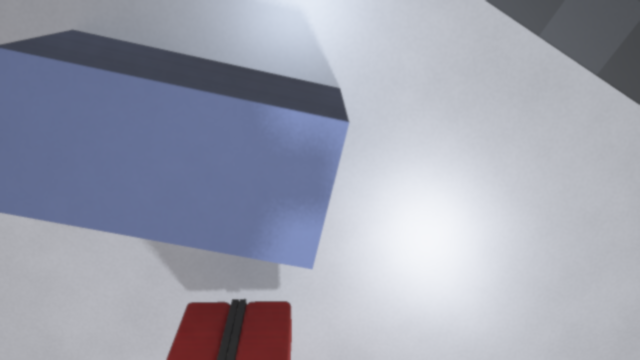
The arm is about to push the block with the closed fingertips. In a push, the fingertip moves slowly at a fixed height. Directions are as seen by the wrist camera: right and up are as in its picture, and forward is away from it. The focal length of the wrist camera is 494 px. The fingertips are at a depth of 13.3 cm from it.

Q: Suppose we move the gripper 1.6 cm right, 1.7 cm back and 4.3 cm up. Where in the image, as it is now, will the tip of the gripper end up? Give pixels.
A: [295, 153]

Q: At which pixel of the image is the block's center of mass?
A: [186, 143]

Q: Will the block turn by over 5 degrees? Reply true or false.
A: true
